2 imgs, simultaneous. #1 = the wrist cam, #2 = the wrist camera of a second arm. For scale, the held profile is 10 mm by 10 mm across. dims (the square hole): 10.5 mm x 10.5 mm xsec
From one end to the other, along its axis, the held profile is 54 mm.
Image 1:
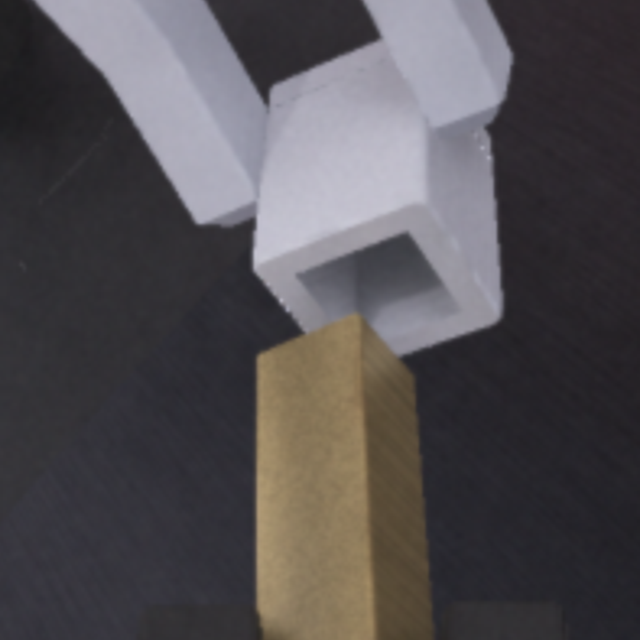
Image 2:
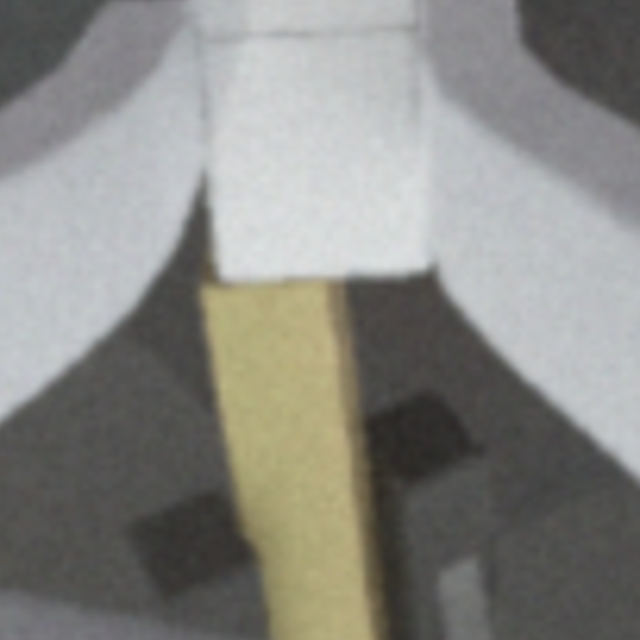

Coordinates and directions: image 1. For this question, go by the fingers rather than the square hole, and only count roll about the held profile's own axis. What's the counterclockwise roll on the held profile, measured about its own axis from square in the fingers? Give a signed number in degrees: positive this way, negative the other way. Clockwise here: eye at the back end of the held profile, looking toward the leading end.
30
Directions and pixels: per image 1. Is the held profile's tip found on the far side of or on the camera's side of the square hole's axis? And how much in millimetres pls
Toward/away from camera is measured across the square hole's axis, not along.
Far side, 5 mm
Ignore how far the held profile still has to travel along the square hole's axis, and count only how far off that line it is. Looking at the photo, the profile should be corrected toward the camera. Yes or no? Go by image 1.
Yes
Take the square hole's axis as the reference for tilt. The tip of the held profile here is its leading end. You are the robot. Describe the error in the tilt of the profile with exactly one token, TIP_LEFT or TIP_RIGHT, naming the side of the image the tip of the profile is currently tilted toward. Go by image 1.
TIP_LEFT
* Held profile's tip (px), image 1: (336, 367)
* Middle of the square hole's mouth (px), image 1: (379, 293)
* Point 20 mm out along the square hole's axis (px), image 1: (378, 477)
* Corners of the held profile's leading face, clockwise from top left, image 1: (254, 356), (358, 311), (417, 379), (317, 419)
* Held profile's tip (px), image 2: (269, 242)
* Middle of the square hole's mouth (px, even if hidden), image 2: (329, 212)
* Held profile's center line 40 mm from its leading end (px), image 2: (320, 597)
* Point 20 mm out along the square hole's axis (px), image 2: (345, 412)
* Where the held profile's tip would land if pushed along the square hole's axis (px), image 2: (264, 197)
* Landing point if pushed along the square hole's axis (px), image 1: (338, 330)
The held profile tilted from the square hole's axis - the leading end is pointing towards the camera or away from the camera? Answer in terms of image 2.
Towards
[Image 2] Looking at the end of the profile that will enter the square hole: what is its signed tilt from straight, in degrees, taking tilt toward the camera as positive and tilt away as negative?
2°
